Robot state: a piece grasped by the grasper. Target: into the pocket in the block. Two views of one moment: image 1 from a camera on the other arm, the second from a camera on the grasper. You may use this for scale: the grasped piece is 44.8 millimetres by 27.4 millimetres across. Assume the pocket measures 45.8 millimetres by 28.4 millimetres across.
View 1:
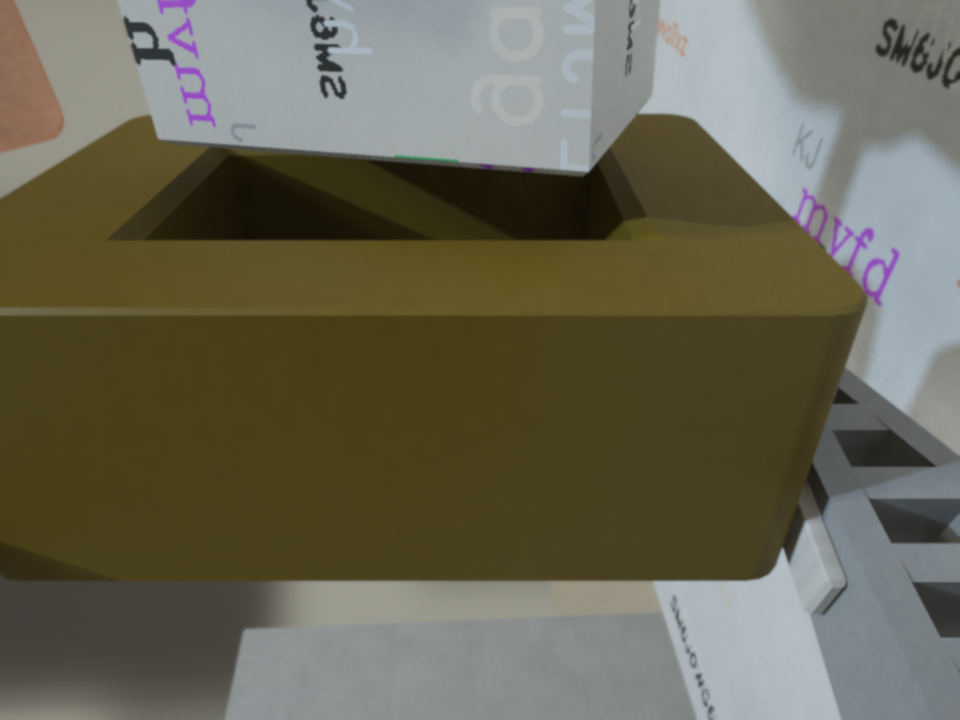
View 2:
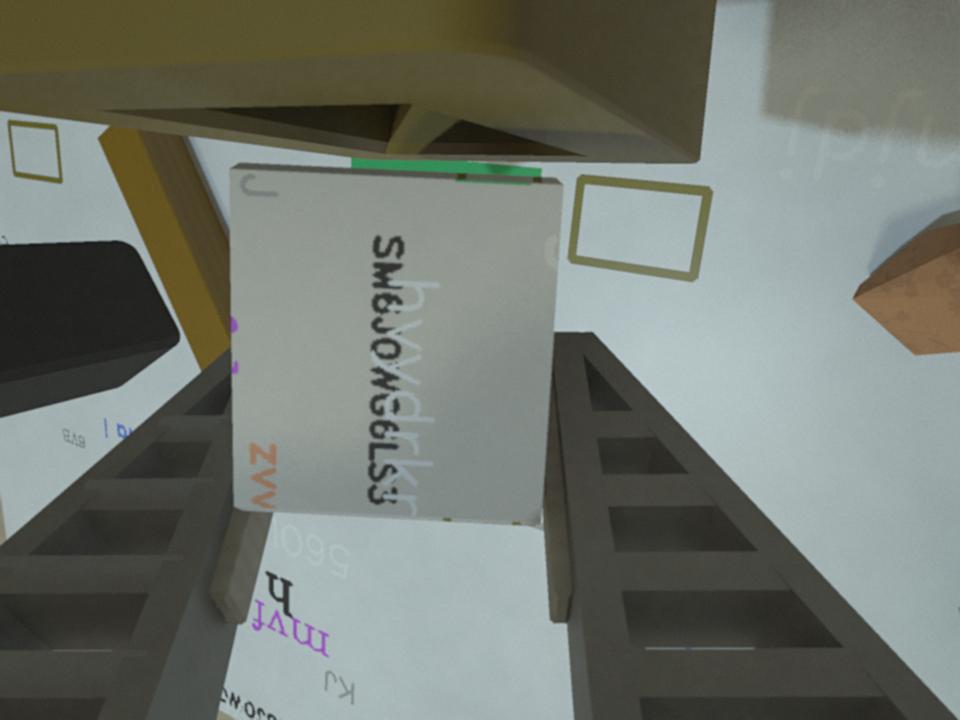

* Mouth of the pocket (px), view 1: (399, 181)
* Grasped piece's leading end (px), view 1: (415, 122)
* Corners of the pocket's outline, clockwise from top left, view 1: (129, 233), (226, 143), (595, 143), (639, 233)
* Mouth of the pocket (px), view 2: (392, 137)
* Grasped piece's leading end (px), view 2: (424, 188)
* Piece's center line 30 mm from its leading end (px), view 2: (415, 443)
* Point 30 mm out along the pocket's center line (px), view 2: (389, 397)
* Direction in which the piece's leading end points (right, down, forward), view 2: [0.05, -0.98, -0.17]
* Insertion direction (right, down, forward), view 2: [0.04, -0.97, -0.22]
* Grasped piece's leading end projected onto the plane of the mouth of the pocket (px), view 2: (425, 139)
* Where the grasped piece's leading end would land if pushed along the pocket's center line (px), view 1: (418, 171)

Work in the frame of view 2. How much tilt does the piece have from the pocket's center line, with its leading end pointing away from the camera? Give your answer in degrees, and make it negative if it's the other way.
+3

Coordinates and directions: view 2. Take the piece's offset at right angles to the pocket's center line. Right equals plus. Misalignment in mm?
4 mm

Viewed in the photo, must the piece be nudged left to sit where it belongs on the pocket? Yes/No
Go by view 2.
Yes

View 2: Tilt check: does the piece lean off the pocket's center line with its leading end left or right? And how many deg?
Right, 1 deg

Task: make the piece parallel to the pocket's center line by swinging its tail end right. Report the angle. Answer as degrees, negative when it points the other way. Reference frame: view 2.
+1

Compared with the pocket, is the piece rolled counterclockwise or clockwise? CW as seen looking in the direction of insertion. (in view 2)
Clockwise

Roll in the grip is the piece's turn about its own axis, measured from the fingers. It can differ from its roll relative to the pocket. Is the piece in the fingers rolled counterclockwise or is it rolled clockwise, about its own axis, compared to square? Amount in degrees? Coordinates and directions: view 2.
0 deg
